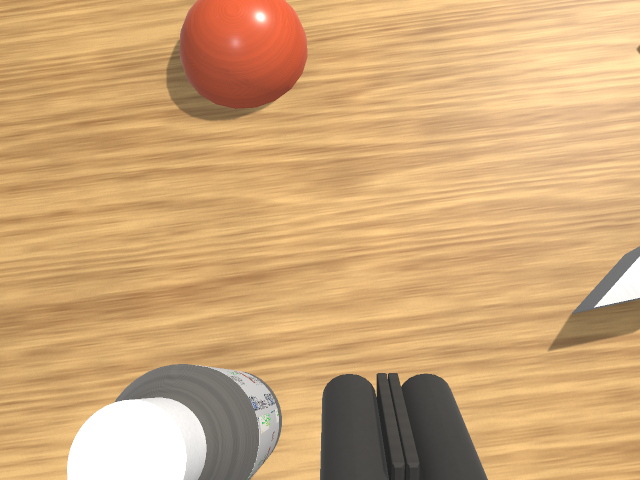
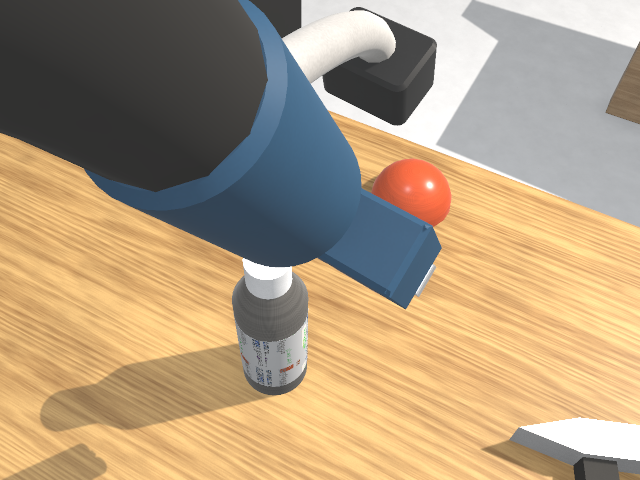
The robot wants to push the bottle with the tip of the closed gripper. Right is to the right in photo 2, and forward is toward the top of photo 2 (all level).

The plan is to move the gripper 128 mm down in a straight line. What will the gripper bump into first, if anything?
Nothing
